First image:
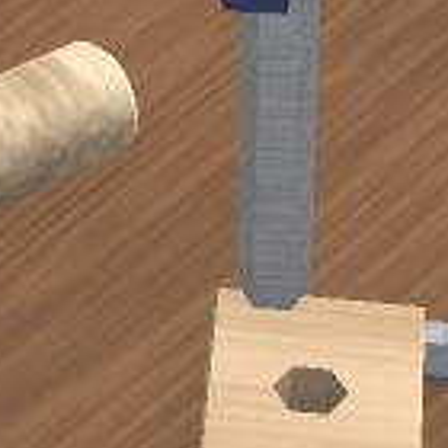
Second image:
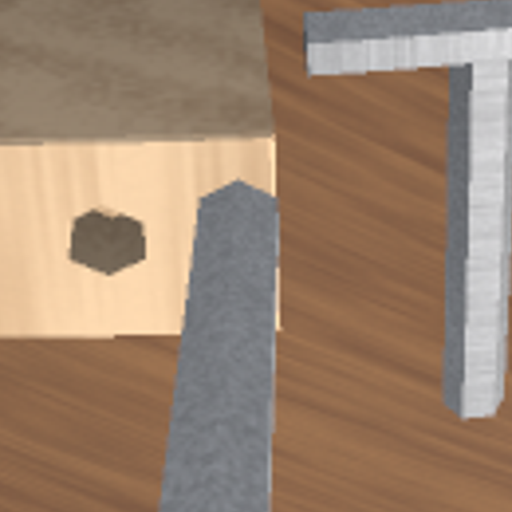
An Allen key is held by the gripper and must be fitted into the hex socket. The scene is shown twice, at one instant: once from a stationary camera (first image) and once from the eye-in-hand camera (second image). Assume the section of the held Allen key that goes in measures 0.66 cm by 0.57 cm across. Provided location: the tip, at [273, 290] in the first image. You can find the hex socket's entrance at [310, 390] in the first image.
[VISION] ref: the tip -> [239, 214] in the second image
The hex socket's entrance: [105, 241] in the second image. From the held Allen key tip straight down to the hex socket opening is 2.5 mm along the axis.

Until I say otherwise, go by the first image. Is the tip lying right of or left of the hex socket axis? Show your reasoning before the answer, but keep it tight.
Tip at [273, 290], hex socket at [310, 390]
Gap along the axis ≈ 2.5 mm
Pushed straight in, it lands at [271, 310]
Its miss has a component of 47.7 px left
Scale that way ≈ 11.03 px/mm
Offset = 47.7 / 11.03 = 4.3 mm
Final answer: left

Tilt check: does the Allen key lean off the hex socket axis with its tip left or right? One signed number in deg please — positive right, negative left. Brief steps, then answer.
Tip at [273, 290]
30 mm back along its center line: [279, 40]
If it were straight, that would be at [302, 24]
The difference has a component of 20.6 px left
At about 11.81 px/mm, that's 20.6 / 11.81 = 1.7 mm
Its back end leans asin(1.7 / 30) = 3° that way, so its tip points right
Final answer: +3

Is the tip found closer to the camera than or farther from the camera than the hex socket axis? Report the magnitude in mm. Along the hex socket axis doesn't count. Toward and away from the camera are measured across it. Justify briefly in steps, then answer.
The first image: tip at [273, 290], hex socket at [310, 390]
The second image: tip at [239, 214], hex socket at [105, 241]
Let g be the gap along the axis, d the offset away from the first image's camera, and s the offset to the right in the first image
s ≈ -4.3 mm
In the first image it looks 8.7 mm out along the axis: 0.74 g + 0.68 d + 0.01 s = 8.7
In the second image it looks 9.6 mm across the axis (right is positive): 0.99 d + 0.11 s = 9.6
Solving: g = 2.5 mm, d = 10.2 mm
Final answer: farther, 10.2 mm

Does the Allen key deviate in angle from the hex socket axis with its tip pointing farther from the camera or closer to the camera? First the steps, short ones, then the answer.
If it were straight, the Allen key would be seen about 49° from end-on
It's seen about 45° from end-on
Its back end leans 49 - 45 = 4° closer to the camera, so its tip points farther from the camera
Final answer: farther
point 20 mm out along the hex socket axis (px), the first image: [331, 218]
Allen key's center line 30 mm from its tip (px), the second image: [217, 489]
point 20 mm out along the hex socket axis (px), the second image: [94, 419]
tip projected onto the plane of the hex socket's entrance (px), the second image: [238, 194]

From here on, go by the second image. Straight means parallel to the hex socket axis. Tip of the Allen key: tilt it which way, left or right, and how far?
5° to the left
